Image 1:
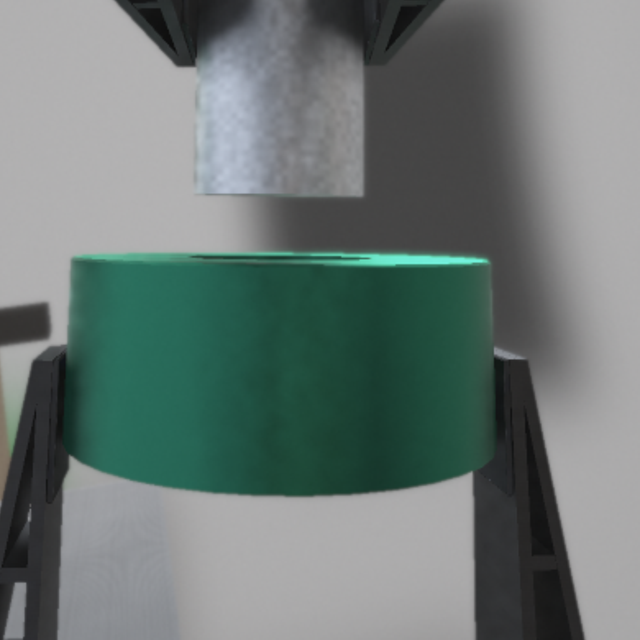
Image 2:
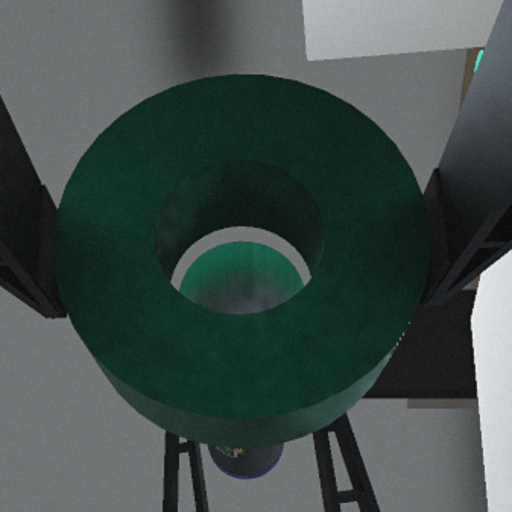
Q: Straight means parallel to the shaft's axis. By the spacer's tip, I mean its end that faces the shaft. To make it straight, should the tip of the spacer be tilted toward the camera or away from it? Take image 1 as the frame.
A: The tip should be tilted 2° toward the camera.
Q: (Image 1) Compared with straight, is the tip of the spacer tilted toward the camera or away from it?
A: The tip is tilted 2° away from the camera.
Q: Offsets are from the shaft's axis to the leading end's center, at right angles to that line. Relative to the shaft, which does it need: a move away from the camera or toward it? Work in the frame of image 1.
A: away
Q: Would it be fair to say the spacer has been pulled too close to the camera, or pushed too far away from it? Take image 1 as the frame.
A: pulled
